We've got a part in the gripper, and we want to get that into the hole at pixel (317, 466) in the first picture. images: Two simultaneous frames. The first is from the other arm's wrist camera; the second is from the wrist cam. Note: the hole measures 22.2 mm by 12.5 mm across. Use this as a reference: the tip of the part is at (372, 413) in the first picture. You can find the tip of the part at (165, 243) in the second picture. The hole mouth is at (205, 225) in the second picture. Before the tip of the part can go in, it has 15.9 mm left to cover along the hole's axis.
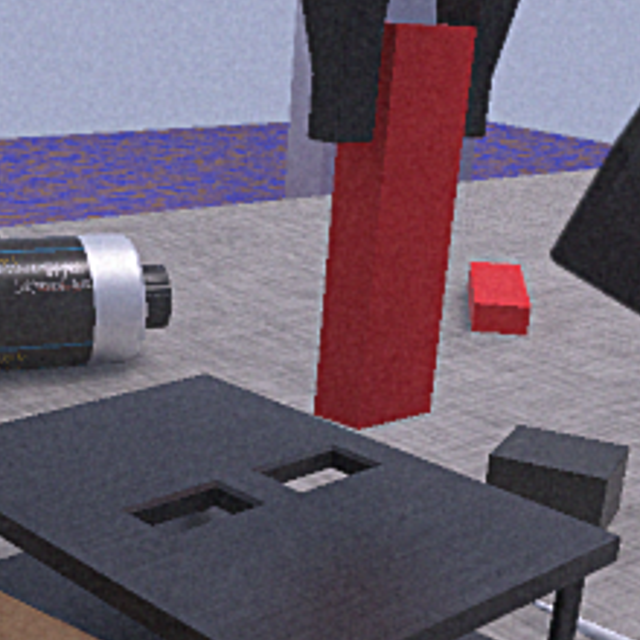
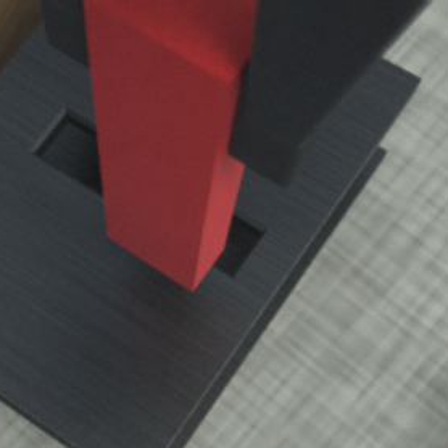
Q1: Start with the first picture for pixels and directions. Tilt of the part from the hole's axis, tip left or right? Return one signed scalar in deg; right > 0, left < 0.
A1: 0

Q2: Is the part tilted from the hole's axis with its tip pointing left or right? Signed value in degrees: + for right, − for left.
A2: 0

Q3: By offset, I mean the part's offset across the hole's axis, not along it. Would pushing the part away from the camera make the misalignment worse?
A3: No

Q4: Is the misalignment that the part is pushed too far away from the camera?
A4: No

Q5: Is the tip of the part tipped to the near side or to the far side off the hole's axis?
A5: near side

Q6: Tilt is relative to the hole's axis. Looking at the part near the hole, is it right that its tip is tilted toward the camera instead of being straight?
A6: Yes

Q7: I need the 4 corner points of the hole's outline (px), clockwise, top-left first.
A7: (257, 469), (332, 445), (376, 463), (301, 489)

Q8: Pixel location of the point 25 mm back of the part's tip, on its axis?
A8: (385, 284)

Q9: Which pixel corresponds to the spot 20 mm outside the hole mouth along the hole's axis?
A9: (324, 373)

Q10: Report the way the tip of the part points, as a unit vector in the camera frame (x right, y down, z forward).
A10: [-0.05, 0.93, 0.35]

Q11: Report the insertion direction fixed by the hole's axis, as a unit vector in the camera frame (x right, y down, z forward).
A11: [-0.04, 0.92, 0.40]

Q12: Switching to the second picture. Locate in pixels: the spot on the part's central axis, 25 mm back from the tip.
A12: (169, 185)

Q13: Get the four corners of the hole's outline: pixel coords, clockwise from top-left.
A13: (180, 180), (262, 229), (231, 272), (149, 222)

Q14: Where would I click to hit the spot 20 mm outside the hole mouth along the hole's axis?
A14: (208, 183)

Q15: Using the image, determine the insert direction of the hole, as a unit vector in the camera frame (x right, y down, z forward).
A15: [0.06, 0.24, 0.97]

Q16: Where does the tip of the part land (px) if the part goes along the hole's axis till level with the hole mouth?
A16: (167, 271)

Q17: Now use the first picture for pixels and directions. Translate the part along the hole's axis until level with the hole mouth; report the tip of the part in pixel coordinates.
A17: (365, 489)
